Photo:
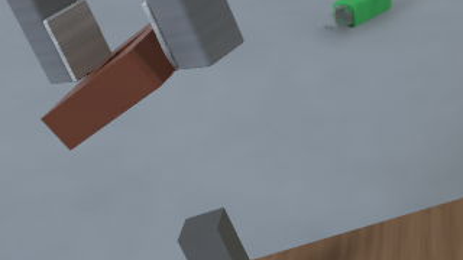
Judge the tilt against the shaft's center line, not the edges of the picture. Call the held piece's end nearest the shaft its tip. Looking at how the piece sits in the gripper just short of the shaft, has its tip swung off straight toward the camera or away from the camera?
Its tip has swung 11° toward the camera.
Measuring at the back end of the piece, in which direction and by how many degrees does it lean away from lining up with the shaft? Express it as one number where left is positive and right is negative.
+15°
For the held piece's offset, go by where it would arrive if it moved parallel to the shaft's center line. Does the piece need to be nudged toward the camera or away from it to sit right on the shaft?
Toward it
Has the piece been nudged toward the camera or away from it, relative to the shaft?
Away from it
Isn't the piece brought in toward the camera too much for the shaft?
No
